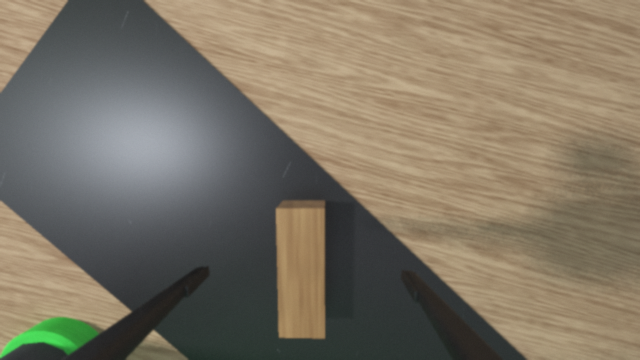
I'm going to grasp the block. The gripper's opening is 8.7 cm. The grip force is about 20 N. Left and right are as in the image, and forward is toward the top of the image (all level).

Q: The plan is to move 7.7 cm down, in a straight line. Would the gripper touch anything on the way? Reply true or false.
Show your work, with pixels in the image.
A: Path of the gripper's tip: [304, 272] to [313, 224]
Height above the table: 11.1 cm to 3.4 cm
Nothing is in the way.
Answer: false

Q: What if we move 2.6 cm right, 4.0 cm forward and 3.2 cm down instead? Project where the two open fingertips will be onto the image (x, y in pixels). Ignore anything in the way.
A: [278, 176] and [435, 177]

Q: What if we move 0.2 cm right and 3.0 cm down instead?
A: [236, 246] and [388, 248]

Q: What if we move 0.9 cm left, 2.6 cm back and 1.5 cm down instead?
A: [207, 304] and [372, 308]

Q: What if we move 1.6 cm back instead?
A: [211, 303] and [399, 308]

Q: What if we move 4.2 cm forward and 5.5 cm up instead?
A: [86, 208] and [482, 213]

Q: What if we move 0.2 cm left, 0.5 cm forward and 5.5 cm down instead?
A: [243, 225] and [373, 227]

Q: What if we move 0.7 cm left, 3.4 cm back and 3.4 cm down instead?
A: [226, 297] and [370, 300]
